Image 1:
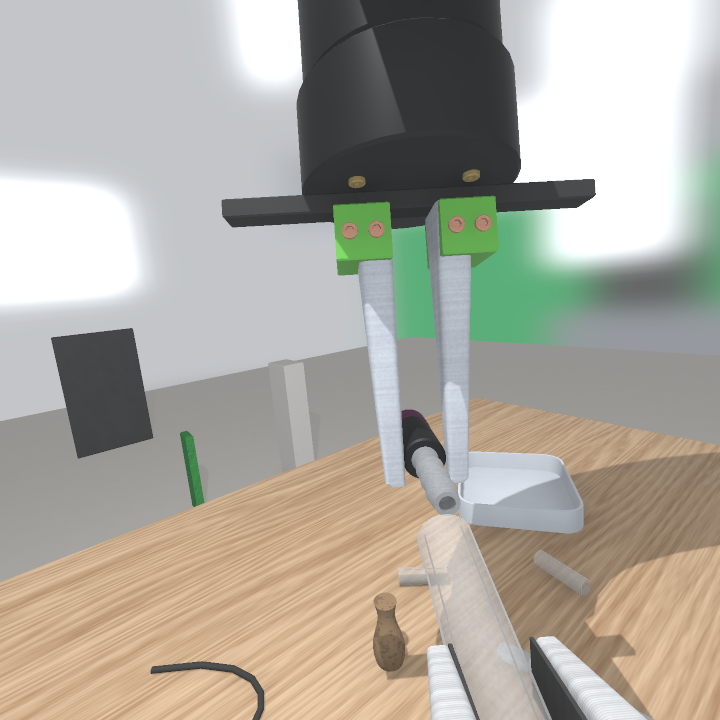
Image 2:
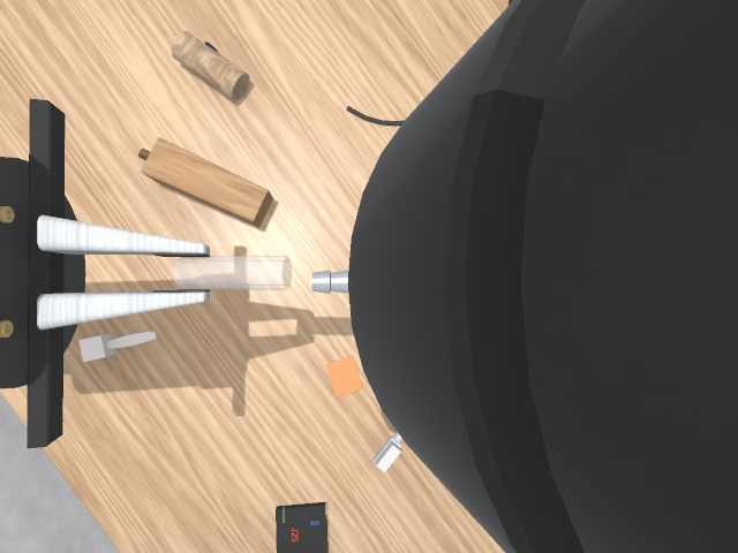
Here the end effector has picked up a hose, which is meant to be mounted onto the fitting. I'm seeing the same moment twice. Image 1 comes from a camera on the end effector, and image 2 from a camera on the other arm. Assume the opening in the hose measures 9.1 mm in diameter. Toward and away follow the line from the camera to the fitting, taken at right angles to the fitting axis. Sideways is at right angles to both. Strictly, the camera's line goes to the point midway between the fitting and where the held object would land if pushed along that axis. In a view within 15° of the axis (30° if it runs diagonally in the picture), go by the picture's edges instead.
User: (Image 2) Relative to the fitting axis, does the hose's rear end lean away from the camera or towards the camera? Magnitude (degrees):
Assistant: Away, 11°
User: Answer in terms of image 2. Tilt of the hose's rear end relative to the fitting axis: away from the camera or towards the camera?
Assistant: Away
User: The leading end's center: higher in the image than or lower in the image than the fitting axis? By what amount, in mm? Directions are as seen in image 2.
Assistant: Higher, 3.4 mm
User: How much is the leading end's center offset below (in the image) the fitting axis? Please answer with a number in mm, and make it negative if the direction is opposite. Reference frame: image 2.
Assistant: -3.4
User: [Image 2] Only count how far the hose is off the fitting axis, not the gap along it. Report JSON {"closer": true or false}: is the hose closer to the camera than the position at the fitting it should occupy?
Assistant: {"closer": false}
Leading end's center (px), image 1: [443, 534]
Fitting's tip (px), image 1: [447, 504]
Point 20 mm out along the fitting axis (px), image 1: [473, 556]
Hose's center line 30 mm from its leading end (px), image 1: [492, 679]
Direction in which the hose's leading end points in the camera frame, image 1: [-0.04, -0.35, 0.94]
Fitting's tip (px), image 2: [312, 281]
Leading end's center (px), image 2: [287, 272]
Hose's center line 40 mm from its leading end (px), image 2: [184, 273]
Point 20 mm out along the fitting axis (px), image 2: [256, 282]
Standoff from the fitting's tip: 9.3 mm
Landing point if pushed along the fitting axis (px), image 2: [312, 272]
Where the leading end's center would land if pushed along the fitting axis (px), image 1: [434, 512]
